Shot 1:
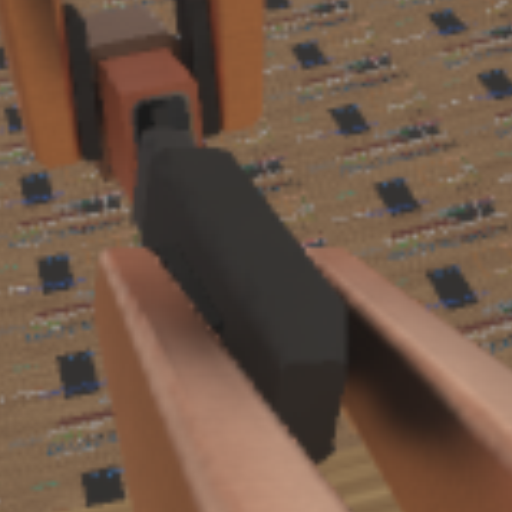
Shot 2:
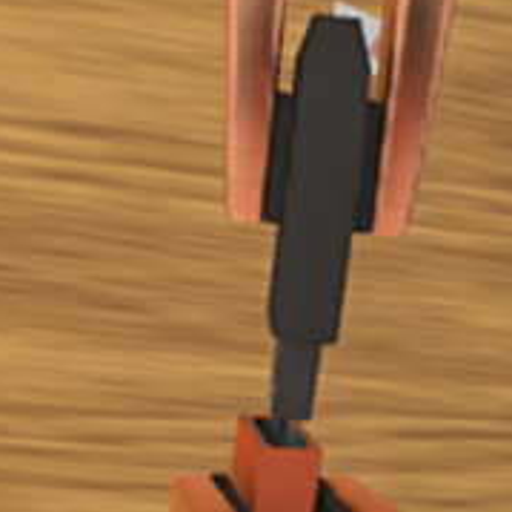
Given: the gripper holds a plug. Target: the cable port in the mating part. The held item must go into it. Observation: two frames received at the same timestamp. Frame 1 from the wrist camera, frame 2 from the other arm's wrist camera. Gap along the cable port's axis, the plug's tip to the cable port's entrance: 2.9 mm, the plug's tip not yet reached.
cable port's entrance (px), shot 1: (165, 146)
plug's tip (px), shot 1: (160, 175)
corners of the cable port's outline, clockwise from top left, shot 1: (133, 103), (185, 93), (196, 187), (145, 198)
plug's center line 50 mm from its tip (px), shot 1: (298, 399)
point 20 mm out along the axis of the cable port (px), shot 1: (214, 215)
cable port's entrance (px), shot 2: (279, 432)
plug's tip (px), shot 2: (289, 407)
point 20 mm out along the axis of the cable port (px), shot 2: (299, 288)
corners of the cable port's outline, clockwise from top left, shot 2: (248, 417), (288, 418), (311, 448), (269, 447)
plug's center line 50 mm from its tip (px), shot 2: (334, 34)
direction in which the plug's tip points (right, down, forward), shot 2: [-0.07, 0.98, 0.17]
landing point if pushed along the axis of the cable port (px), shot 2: (286, 427)
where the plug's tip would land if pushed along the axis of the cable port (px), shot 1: (153, 166)
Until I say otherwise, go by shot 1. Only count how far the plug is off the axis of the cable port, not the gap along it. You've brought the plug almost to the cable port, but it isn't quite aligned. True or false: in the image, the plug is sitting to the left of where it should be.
True
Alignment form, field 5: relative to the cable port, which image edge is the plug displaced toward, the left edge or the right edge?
Left edge
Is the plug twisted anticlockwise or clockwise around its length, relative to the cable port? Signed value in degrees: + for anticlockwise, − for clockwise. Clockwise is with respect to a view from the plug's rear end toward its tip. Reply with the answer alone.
-13
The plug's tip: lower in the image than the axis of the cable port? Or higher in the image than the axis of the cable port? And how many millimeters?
lower, 2 mm
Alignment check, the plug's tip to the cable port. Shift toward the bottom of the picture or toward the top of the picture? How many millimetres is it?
up, 2 mm
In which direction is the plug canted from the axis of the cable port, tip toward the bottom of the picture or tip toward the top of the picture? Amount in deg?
up, 1°
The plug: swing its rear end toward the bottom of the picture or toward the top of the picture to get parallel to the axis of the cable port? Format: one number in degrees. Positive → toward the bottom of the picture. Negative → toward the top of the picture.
-1
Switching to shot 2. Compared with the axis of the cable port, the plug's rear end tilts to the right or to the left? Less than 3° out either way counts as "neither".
neither
